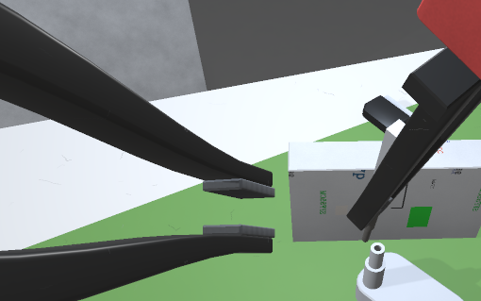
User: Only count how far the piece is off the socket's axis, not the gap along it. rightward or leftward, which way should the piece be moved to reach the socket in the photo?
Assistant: rightward
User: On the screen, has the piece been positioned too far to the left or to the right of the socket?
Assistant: It has been positioned too far to the left.
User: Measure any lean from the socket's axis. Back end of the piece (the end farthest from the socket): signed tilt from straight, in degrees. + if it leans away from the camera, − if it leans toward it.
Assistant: -7°
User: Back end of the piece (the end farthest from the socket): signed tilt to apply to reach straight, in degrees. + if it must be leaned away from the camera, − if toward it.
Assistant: 7°
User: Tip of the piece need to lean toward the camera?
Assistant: Yes
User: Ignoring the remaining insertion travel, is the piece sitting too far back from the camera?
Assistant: No.
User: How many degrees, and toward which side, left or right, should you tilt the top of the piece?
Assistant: 6 degrees, left
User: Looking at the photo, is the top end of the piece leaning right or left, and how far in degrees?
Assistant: Right, 6°
